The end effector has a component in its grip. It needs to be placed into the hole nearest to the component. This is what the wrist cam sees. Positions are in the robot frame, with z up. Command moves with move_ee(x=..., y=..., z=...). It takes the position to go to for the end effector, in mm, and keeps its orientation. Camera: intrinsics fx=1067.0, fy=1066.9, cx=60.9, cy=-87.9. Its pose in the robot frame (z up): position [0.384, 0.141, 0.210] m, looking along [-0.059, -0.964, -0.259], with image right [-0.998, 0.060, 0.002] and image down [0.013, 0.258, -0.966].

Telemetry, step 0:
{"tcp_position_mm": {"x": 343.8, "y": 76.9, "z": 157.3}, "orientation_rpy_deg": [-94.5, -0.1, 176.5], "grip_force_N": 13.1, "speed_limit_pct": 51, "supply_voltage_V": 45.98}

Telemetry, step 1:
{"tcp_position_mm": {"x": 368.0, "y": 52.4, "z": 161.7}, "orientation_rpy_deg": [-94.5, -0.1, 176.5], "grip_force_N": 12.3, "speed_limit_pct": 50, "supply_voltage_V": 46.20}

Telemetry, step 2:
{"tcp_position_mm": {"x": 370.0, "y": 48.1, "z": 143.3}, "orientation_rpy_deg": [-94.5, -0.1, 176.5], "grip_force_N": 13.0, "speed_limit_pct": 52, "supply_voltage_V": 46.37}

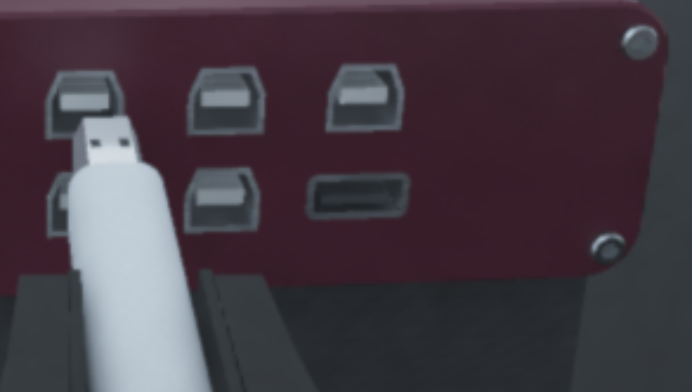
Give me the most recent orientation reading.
[-94.5, -0.1, 176.5]
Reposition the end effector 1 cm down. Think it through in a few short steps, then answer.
Now at {"x": 370.0, "y": 48.1, "z": 143.3}
Move by {"x": 0.0, "y": 0.0, "z": -10.0}
x: 370.0 + 0.0 = 370.0
y: 48.1 + 0.0 = 48.1
z: 143.3 - 10.0 = 133.3
So: move_ee(x=370.0, y=48.1, z=133.3)
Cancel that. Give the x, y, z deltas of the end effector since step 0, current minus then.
{"x": 26.2, "y": -28.8, "z": -14.0}
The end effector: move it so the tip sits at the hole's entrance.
move_ee(x=371.9, y=41.4, z=145.2)
